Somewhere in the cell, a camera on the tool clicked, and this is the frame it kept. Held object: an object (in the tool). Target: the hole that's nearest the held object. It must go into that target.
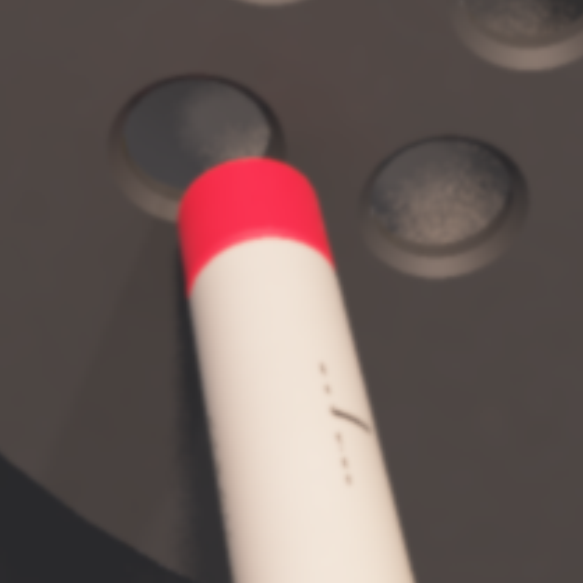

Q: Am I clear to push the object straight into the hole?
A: No. Swing the object's tail end 5 degrees left and 2 degrees towards the camera, pivoting on its leading end. Move the object 3 mm left and 3 mm towards the camera. Then push it straight in.
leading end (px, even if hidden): (245, 207)
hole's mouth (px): (196, 151)
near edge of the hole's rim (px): (194, 87)
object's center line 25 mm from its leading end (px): (305, 498)
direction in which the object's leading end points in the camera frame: [-0.15, -0.67, 0.73]
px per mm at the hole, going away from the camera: 13.7
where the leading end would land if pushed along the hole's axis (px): (245, 189)
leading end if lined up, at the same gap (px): (196, 169)
